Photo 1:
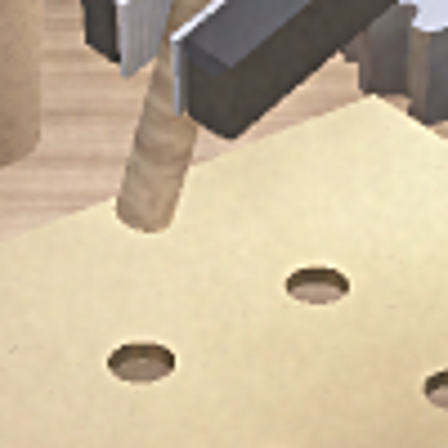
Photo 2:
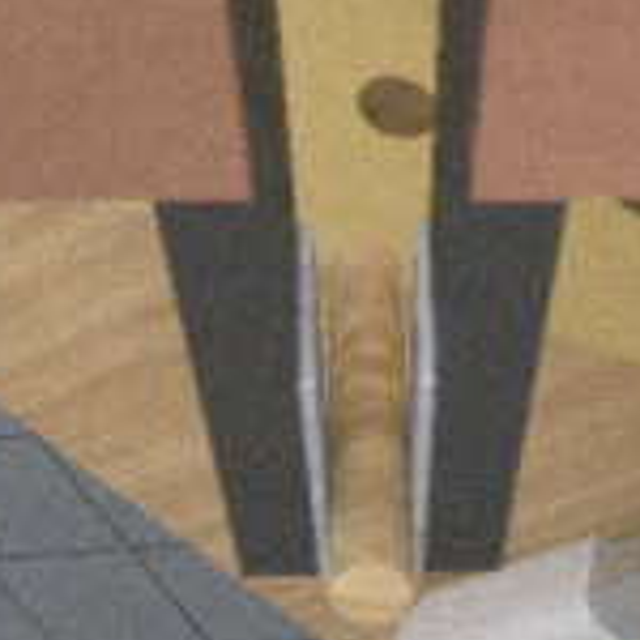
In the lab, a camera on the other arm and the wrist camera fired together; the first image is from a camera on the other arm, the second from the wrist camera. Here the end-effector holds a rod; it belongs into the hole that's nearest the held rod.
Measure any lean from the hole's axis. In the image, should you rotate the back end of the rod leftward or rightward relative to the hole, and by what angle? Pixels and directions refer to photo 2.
Leftward, 10°

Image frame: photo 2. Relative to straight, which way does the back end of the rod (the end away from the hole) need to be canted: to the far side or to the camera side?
Far side

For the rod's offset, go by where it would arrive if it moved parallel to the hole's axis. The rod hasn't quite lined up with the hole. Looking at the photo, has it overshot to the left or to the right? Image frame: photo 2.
It has overshot to the right.
